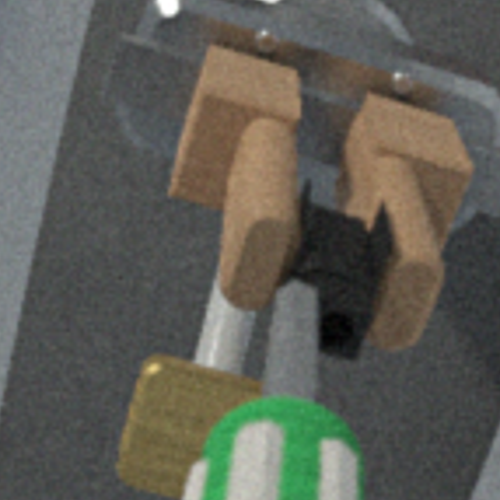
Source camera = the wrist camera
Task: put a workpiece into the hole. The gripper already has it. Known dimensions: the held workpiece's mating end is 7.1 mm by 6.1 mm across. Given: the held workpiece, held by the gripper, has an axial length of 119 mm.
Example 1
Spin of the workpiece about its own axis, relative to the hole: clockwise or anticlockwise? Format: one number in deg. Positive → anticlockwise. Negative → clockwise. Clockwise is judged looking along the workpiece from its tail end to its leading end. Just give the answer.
-6

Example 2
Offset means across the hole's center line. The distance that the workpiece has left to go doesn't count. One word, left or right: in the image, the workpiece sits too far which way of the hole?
left

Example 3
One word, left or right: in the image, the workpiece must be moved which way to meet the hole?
right

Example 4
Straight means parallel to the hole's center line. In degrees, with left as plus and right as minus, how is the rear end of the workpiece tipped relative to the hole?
+3°

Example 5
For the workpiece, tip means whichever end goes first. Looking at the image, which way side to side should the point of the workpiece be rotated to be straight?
Left

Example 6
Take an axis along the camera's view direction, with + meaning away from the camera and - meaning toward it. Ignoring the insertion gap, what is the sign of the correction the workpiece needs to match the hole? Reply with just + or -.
+

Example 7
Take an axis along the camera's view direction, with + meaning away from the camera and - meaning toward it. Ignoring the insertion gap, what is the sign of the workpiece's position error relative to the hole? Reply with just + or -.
-
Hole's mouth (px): (334, 330)
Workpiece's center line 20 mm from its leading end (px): (291, 364)
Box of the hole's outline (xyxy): [313, 311, 354, 348]
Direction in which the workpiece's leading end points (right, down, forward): [0.07, -0.42, 0.90]
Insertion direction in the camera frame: [0.01, -0.42, 0.91]
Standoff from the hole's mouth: 7.6 mm
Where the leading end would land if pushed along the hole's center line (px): (296, 278)
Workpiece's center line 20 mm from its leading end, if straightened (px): (300, 363)
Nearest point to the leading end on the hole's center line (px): (336, 352)
